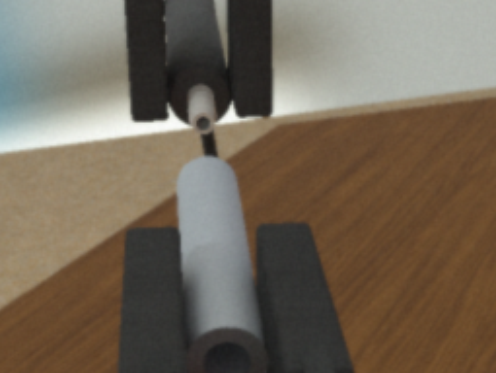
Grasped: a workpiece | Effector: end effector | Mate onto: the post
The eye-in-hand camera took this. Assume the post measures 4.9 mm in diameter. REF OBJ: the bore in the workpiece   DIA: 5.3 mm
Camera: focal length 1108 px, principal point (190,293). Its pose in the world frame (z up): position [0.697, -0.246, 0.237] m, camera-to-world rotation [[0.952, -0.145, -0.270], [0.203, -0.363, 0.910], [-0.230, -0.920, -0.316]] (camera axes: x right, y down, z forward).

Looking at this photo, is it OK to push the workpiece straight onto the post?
No. Shift the workpiece 0.6 mm to the right and 1.7 mm nearer to the camera. Then guide it straight on.

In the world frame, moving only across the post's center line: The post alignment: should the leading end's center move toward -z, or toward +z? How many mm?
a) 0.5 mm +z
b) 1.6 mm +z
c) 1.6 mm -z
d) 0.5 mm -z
b

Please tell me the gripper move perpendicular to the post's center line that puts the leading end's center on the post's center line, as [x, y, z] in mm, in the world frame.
[0.8, -0.1, 1.6]
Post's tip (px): (203,123)
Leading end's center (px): (206,183)
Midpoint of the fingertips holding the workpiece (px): (218,308)
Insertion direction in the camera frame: [-0.03, -0.46, 0.89]
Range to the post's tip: 19.2 cm
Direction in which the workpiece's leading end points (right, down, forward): [-0.03, -0.46, 0.89]
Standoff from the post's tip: 23.2 mm
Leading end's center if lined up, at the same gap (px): (209,172)
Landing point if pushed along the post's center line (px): (201,133)
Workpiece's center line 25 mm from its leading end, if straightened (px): (214,253)
